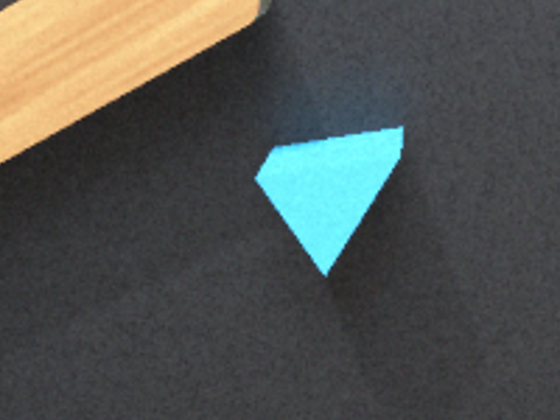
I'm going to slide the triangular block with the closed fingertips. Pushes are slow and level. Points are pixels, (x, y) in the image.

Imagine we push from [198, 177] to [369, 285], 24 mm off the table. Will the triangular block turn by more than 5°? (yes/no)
yes
